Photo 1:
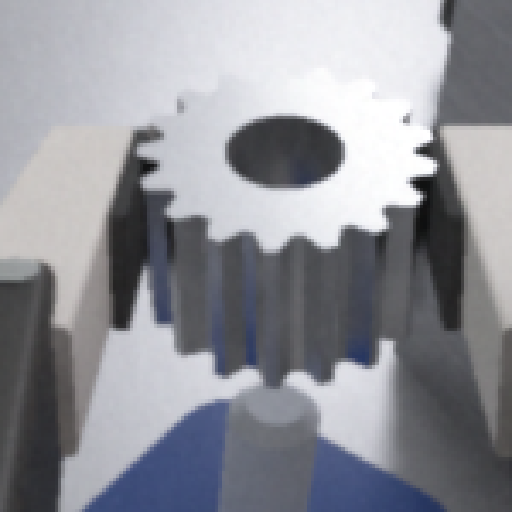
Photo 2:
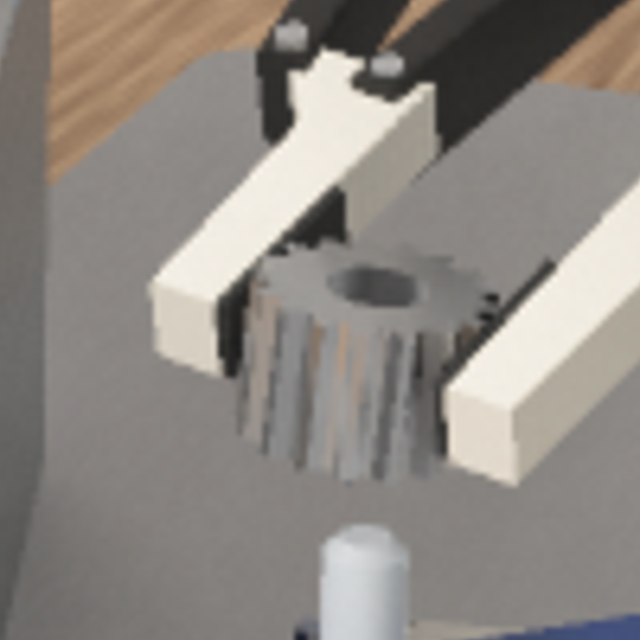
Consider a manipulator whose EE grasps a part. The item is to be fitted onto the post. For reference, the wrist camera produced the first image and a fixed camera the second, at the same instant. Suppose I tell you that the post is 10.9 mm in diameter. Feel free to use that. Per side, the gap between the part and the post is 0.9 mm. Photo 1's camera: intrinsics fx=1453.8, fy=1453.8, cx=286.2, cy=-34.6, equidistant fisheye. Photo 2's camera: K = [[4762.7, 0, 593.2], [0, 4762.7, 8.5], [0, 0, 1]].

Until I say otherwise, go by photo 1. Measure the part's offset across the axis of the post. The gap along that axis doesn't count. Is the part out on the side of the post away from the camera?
Yes
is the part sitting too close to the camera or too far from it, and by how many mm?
too far from the camera, 3.3 mm
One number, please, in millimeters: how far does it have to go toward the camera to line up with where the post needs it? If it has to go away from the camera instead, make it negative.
+3.3 mm
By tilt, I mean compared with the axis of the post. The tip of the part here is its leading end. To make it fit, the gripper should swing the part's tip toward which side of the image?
Left
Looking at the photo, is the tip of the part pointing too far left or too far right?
It's pointing too far right.
